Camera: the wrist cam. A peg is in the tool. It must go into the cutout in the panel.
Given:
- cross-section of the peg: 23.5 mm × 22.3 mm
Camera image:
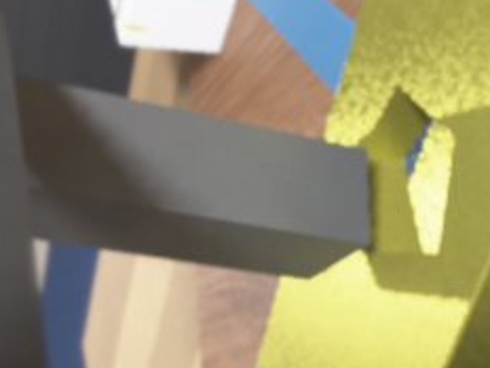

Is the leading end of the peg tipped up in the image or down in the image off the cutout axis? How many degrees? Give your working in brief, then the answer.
Leading end at (328, 205)
30 mm back along its center line: (162, 175)
If it were straight, that would be at (145, 194)
The difference has a component of 20.2 px up in the image
At about 6.58 px/mm, that's 20.2 / 6.58 = 3.1 mm
Its rear end leans asin(3.1 / 30) = 6° that way, so its leading end points down in the image
Answer: 6 degrees down
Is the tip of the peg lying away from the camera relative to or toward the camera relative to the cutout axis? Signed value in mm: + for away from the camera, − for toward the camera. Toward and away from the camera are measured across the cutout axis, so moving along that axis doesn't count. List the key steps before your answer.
Leading end at (328, 205), cutout at (401, 176)
Gap along the axis ≈ 3.8 mm
Pushed straight in, it lands at (351, 207)
Its miss has a component of 49.3 px away from the camera
Scale that way ≈ 3.44 px/mm
Offset = 49.3 / 3.44 = 14.3 mm
Answer: +14.3
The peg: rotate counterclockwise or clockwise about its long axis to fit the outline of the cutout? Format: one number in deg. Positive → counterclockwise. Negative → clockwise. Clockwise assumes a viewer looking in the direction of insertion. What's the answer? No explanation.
-24
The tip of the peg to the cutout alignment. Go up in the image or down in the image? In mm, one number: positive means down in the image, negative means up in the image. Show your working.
Leading end at (328, 205), cutout at (401, 176)
Gap along the axis ≈ 3.8 mm
Pushed straight in, it lands at (351, 207)
Its miss has a component of 34.4 px down in the image
Scale that way ≈ 6.62 px/mm
Offset = 34.4 / 6.62 = 5.2 mm
Answer: -5.2
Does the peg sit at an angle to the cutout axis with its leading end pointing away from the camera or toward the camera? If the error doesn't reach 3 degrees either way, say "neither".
away
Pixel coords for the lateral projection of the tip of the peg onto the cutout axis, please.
(376, 174)
